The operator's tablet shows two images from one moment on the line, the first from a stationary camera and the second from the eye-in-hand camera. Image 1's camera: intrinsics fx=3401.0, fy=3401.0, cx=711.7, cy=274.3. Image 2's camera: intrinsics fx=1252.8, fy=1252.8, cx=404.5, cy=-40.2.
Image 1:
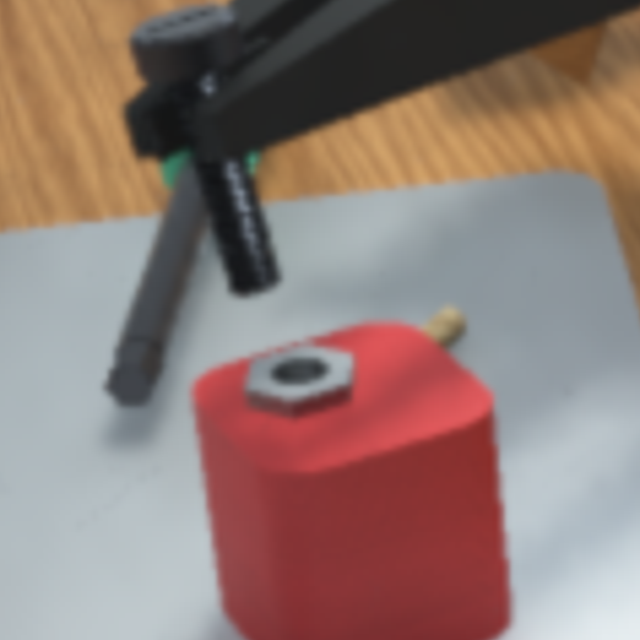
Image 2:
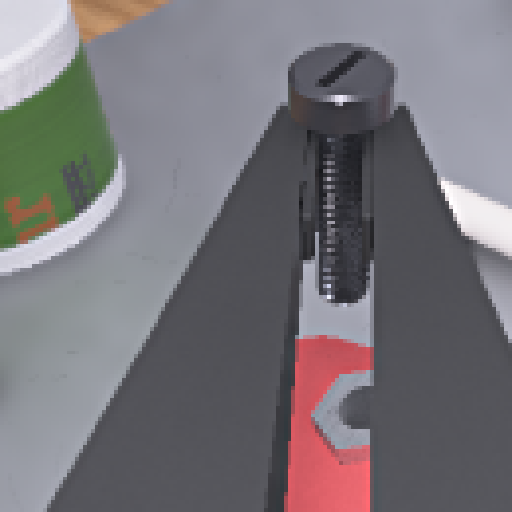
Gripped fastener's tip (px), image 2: (343, 289)
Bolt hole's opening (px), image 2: (365, 407)
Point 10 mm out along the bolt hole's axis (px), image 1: (292, 309)

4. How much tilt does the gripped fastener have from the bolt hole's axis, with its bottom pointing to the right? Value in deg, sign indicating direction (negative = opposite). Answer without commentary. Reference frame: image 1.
+8

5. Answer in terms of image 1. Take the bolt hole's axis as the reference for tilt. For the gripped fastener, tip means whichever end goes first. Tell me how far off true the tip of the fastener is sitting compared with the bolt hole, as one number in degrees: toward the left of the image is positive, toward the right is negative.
-8°
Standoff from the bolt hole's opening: 17 mm
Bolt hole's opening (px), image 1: (299, 371)
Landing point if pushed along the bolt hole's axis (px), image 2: (363, 371)

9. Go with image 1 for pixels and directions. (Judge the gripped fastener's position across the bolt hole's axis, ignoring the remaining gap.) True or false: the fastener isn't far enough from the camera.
True

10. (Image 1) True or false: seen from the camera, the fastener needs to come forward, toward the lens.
False
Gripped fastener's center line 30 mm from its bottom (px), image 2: (342, 125)
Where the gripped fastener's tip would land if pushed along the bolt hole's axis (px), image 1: (269, 394)
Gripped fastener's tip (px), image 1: (256, 286)
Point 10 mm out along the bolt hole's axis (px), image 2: (353, 359)

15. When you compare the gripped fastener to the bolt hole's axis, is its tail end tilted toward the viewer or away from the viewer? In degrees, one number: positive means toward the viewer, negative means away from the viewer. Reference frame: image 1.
-7

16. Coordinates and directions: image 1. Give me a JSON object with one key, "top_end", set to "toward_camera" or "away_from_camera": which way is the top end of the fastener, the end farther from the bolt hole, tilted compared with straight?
{"top_end": "away_from_camera"}
